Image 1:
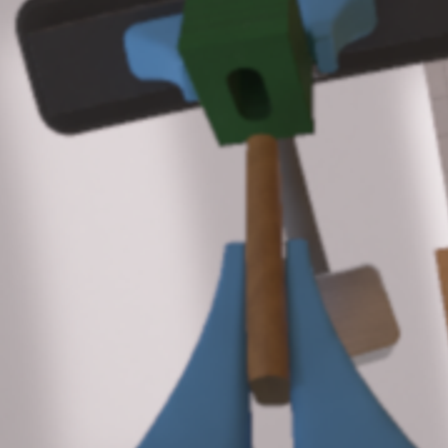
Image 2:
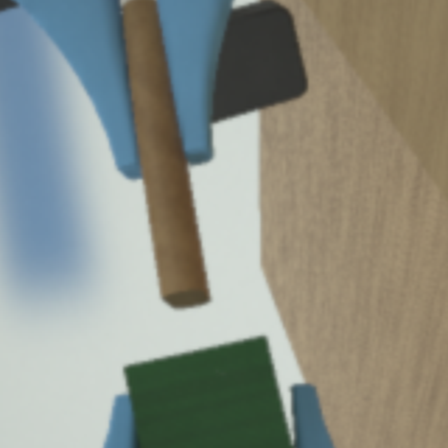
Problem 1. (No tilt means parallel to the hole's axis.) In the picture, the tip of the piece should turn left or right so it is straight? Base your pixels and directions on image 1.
right

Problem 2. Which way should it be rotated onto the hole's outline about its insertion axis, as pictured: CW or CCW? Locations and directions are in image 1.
CCW

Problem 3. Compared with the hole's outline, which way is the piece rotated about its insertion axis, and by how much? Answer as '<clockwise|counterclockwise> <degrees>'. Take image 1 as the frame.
clockwise 8

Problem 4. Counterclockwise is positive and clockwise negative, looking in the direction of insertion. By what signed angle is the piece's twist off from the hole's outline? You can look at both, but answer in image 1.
-8°

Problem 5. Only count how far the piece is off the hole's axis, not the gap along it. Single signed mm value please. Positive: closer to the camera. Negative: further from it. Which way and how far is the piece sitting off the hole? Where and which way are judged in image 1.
-10.1

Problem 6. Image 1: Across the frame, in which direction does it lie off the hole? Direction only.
right

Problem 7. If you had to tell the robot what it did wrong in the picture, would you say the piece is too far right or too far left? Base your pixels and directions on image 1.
I'd say it's too far right.

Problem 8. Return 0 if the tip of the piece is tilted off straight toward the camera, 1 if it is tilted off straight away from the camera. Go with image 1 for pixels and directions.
1

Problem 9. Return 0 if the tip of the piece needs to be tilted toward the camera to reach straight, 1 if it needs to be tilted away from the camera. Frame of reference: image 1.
0

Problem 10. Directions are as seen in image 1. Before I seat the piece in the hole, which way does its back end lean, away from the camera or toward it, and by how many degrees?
Toward the camera, by 3 degrees.
